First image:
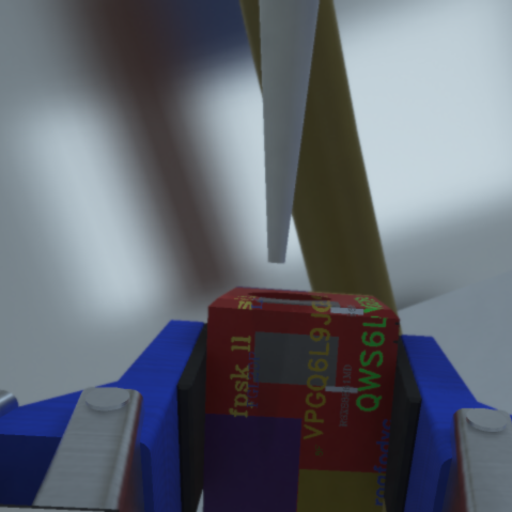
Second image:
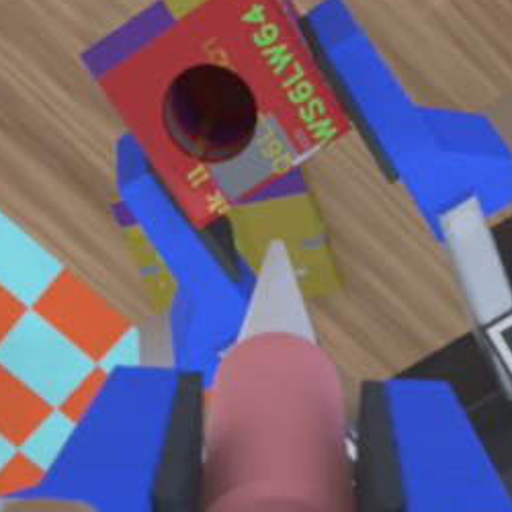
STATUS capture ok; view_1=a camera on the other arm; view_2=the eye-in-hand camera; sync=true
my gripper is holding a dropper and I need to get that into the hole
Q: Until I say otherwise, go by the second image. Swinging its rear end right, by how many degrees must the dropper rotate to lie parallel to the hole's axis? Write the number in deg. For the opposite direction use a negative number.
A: -1
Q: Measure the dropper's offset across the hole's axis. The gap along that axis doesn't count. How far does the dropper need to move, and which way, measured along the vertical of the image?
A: 18 mm toward the top
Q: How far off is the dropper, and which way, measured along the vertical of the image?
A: 18 mm toward the bottom
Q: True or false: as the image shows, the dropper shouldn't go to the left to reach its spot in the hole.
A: False
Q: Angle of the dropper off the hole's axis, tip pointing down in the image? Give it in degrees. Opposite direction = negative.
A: -1
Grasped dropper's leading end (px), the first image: (276, 262)
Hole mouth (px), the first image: (289, 296)
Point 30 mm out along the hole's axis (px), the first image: (300, 97)
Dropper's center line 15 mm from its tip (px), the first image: (282, 138)
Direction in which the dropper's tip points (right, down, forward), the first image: [-0.07, 0.97, 0.24]
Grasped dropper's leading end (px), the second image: (276, 247)
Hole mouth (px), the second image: (210, 114)
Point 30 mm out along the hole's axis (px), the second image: (194, 151)
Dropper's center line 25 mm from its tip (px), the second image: (277, 300)
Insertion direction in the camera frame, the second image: [-0.06, -0.45, 0.89]
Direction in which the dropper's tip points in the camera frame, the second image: [-0.07, -0.47, 0.88]
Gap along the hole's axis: 6 mm
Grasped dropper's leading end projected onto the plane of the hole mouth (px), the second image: (277, 237)
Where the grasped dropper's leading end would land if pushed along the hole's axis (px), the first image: (274, 307)
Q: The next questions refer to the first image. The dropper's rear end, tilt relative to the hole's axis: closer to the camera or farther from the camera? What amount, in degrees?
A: 1° closer
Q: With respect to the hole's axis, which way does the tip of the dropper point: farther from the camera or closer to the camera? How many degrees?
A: 1° farther
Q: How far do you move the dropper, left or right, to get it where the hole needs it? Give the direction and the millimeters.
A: 2 mm right
